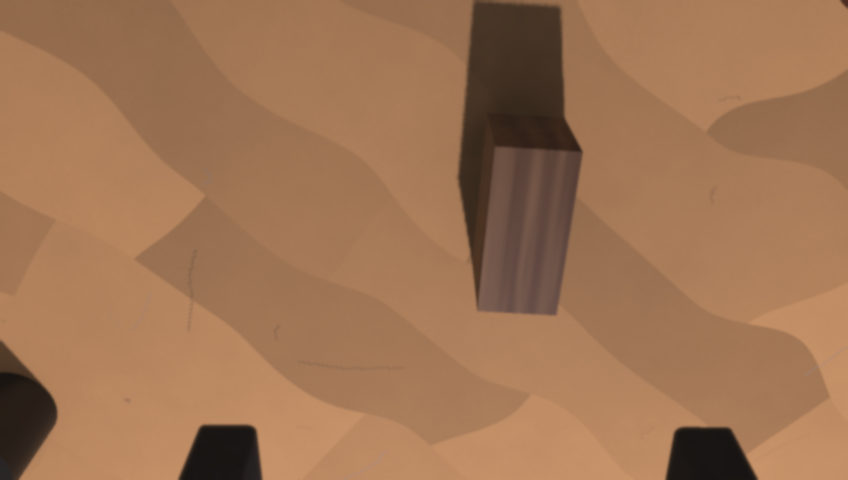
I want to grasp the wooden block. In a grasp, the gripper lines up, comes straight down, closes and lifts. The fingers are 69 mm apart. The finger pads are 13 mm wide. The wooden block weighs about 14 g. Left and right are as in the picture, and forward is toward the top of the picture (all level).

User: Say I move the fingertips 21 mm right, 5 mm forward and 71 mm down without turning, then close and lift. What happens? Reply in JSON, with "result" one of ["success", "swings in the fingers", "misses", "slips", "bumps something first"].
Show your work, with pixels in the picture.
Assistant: Open fingertips: [400, 239] and [675, 240]
Their height above the table: 21 mm
Way in: clear.
The fingers overlap it by 6 mm from their tips.
Width at the pads: 19 mm
Once gripped, the pads press on it head-on.
Weight: about 14 g
Center of mass: [521, 213], 4 mm horizontally from the middle of where it's gripped
The pads can hold that.
Answer: {"result": "success"}

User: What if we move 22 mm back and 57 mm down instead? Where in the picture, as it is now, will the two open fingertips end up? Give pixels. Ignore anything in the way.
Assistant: [314, 361] and [590, 362]
